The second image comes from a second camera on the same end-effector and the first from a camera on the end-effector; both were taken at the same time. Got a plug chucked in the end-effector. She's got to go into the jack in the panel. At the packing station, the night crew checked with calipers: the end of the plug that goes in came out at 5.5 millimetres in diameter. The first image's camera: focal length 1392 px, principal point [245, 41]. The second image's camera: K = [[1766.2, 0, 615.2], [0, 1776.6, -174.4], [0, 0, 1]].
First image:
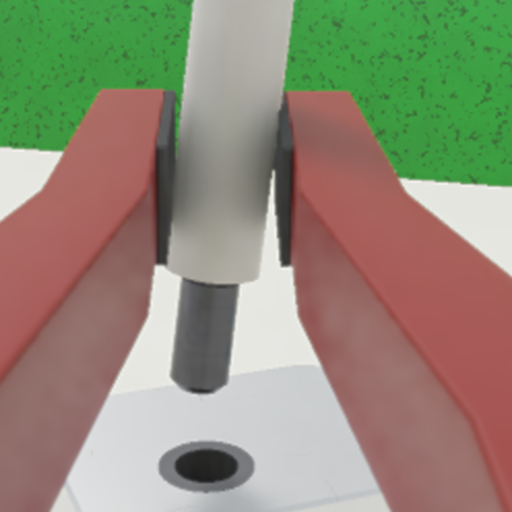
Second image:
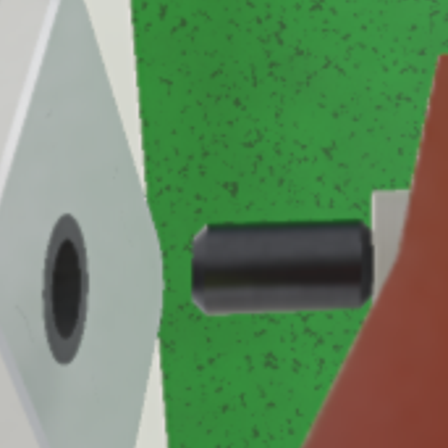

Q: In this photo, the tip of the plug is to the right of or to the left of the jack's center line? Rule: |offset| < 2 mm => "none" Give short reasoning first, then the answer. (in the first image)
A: Tip at [197, 386], jack at [206, 466]
Gap along the axis ≈ 8.0 mm
Pushed straight in, it lands at [197, 466]
Its miss has a component of 9.0 px left
Scale that way ≈ 10.77 px/mm
Offset = 9.0 / 10.77 = 0.8 mm
Answer: none

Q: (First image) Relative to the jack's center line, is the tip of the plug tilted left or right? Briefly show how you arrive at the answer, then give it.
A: Tip at [197, 386]
30 mm back along its center line: [236, 62]
If it were straight, that would be at [199, 68]
The difference has a component of 37.3 px right
At about 11.37 px/mm, that's 37.3 / 11.37 = 3.3 mm
Its tail end leans asin(3.3 / 30) = 6° that way, so its tip points left
Answer: left

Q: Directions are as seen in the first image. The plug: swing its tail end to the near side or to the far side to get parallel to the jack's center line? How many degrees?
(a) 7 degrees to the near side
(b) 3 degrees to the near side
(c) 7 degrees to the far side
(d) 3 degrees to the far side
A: a

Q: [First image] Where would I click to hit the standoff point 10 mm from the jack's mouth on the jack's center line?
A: [207, 366]

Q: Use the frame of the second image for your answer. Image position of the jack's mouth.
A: [66, 288]

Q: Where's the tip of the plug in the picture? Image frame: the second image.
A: [193, 269]

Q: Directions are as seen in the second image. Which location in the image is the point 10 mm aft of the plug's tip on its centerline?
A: [357, 263]

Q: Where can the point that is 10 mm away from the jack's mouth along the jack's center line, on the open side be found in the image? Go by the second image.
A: [227, 279]

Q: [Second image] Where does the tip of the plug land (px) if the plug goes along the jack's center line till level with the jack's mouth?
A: [64, 277]
